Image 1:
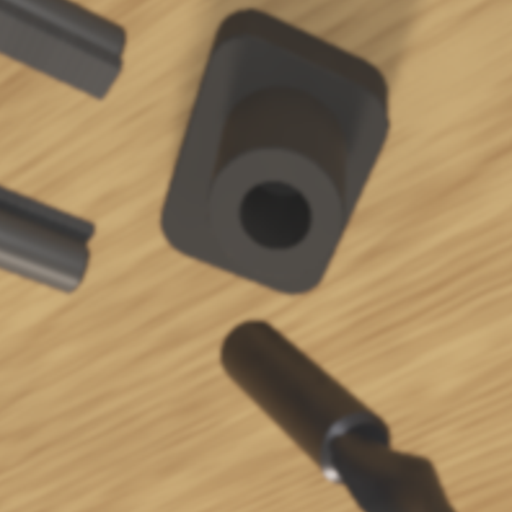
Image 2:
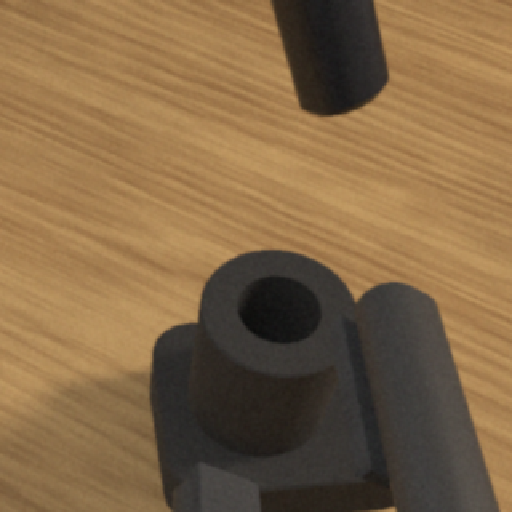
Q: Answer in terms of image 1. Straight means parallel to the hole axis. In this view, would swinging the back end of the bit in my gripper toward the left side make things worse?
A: No

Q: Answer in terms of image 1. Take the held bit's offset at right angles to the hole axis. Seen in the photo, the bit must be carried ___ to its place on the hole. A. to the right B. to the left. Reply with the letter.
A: A

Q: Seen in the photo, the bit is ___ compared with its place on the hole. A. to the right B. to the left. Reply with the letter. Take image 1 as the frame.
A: B

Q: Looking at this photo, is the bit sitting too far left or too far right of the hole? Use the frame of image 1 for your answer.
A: It's sitting too far left.

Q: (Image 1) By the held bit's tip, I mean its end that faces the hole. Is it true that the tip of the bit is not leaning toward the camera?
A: Yes

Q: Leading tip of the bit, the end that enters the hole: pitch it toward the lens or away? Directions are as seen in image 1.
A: Toward the lens

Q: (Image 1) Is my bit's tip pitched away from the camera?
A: Yes.
